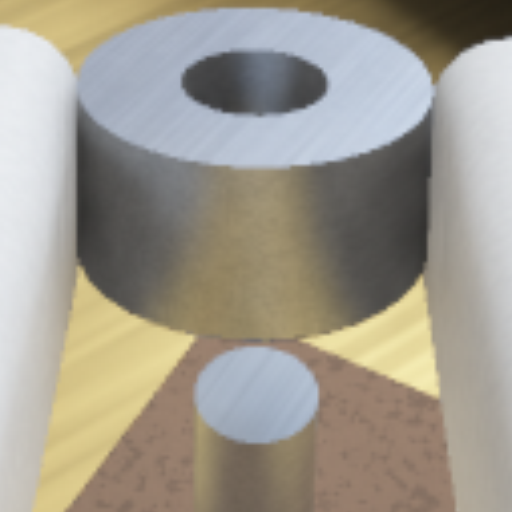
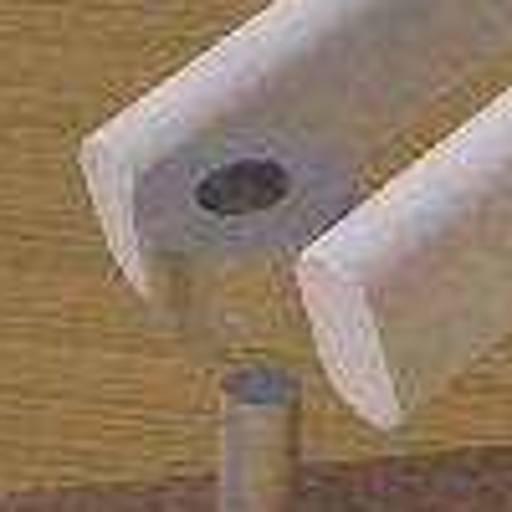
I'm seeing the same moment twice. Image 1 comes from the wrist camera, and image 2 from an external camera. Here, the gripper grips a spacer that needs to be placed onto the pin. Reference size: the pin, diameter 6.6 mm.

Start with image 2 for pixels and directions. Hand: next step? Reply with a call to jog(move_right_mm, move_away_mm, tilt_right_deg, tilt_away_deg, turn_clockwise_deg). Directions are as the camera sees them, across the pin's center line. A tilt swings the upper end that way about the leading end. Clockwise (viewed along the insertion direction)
jog(0.2, 0.7, 10, 10, 0)
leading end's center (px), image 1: [251, 248]
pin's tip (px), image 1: [256, 393]
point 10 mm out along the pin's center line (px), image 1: [260, 250]
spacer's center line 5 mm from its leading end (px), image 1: [253, 159]
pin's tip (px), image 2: [261, 385]
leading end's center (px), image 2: [262, 283]
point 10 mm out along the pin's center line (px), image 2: [264, 274]
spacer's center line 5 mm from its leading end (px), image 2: [252, 232]
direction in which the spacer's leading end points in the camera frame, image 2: [0.13, 0.86, 0.49]
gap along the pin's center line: 9.6 mm
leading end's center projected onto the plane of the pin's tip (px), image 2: [259, 390]
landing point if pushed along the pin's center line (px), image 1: [248, 384]
